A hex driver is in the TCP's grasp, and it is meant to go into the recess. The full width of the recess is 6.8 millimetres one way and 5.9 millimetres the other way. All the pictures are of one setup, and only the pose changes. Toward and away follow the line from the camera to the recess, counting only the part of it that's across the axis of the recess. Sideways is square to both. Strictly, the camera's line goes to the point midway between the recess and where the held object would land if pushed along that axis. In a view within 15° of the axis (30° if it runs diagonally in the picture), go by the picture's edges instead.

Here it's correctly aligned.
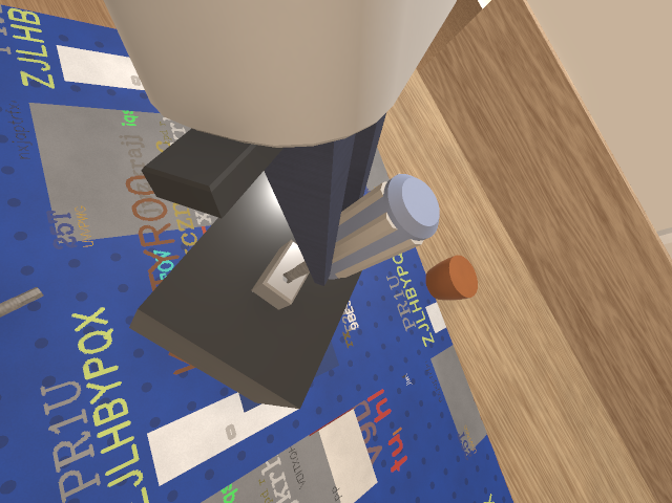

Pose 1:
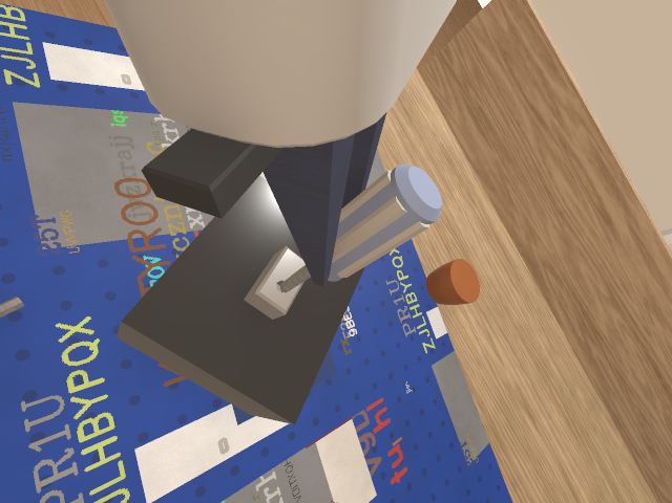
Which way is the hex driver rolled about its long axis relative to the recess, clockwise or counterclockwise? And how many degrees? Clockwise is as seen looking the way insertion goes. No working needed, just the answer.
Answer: 0°
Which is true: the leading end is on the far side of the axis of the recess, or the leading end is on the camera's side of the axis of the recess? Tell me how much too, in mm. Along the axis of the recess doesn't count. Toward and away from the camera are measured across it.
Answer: far side, 1 mm
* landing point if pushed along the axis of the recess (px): (283, 288)

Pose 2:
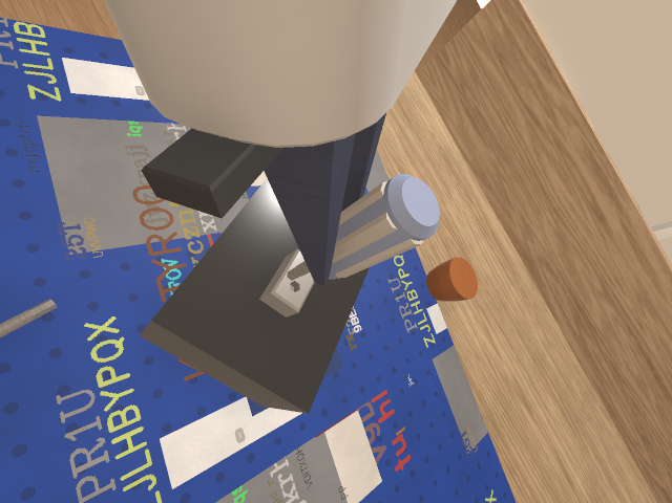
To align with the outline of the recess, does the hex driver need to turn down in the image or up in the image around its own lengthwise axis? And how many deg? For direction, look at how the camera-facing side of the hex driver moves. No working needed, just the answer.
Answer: down, 1°
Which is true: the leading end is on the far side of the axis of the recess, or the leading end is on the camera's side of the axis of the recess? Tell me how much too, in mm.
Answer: camera's side, 4 mm
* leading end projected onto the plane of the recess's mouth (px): (284, 279)

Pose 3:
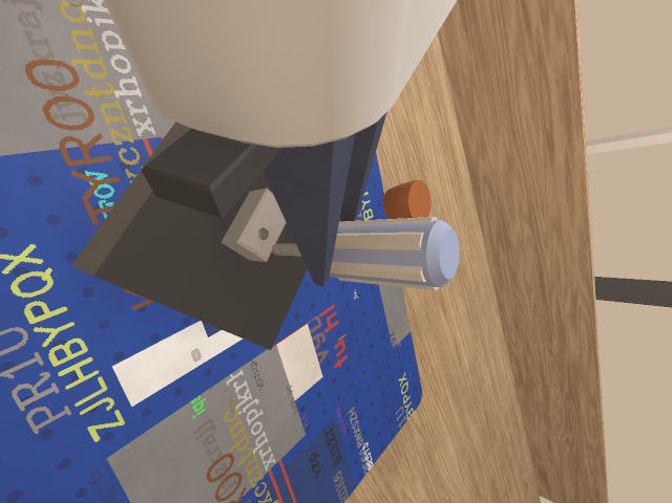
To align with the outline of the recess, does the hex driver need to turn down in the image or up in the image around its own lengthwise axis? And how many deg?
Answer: 0°
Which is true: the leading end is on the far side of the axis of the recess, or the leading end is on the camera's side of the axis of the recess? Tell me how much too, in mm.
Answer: far side, 7 mm
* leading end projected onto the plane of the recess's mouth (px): (275, 249)

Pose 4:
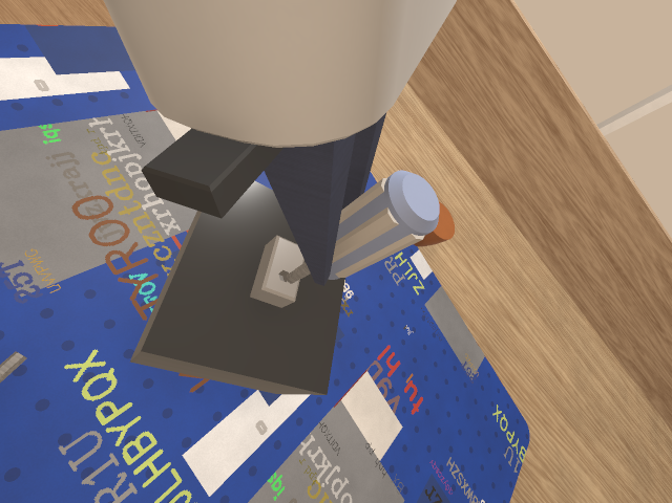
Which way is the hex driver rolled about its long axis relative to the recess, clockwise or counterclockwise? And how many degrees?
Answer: clockwise, 16°
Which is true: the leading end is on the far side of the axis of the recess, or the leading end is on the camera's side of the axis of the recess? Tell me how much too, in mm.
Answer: far side, 2 mm
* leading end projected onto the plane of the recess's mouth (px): (290, 278)

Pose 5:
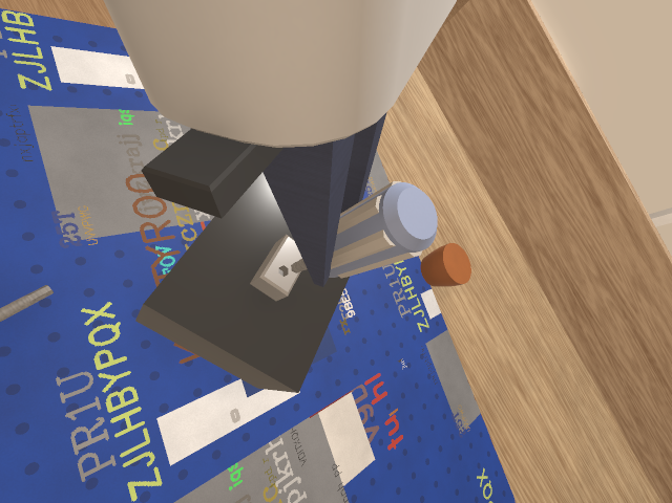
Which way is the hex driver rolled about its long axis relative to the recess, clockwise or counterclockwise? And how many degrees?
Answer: counterclockwise, 7°
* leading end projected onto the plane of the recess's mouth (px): (284, 273)

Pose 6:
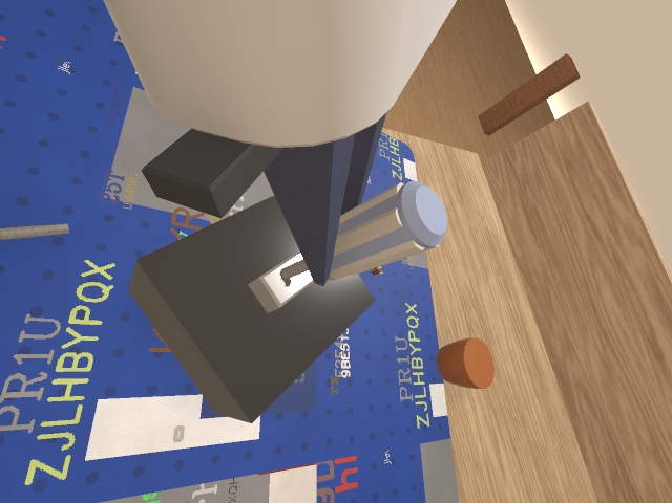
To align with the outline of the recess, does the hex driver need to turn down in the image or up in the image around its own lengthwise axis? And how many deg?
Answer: up, 2°
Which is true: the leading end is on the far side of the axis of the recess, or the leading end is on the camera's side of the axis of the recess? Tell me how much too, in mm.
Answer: camera's side, 1 mm
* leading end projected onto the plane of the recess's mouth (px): (281, 275)

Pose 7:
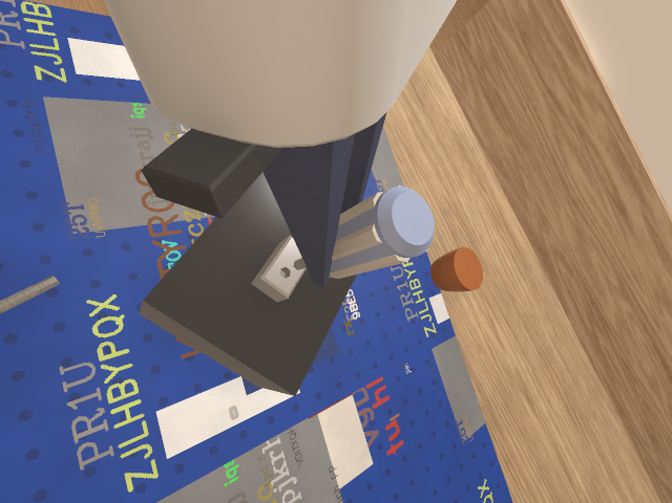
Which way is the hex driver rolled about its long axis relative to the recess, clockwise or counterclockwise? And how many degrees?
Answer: clockwise, 9°
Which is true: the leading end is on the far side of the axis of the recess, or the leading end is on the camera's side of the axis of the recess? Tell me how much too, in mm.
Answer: far side, 4 mm
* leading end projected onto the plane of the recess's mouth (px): (290, 269)
